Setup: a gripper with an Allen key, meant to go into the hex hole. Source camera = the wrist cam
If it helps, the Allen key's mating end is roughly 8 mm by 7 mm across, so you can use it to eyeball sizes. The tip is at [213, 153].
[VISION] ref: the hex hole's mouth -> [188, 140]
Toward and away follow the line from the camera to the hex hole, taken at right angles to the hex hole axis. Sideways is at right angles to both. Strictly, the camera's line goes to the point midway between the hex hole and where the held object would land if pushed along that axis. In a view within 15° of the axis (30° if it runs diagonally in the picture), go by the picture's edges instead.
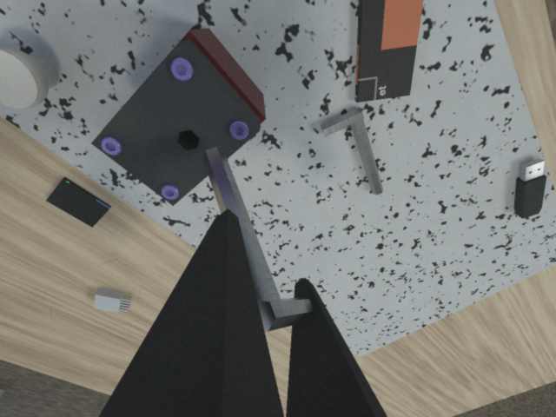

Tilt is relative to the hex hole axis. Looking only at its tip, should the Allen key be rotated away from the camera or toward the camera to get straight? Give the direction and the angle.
Away from the camera, 14°

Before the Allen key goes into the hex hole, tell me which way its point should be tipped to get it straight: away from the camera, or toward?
Away

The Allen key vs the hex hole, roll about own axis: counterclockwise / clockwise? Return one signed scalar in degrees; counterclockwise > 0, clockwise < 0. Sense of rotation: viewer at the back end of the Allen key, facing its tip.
-1

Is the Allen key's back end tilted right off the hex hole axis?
Yes

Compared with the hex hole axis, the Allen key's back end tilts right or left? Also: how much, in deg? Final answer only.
29 degrees right
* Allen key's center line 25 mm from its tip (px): [233, 210]
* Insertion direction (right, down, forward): [-0.07, -0.55, 0.83]
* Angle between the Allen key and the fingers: 32 degrees
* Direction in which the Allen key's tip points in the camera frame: [-0.36, -0.81, 0.45]
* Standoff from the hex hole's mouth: 8 mm
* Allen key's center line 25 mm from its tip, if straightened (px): [201, 188]
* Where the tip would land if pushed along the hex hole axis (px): [215, 145]
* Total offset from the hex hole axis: 10 mm
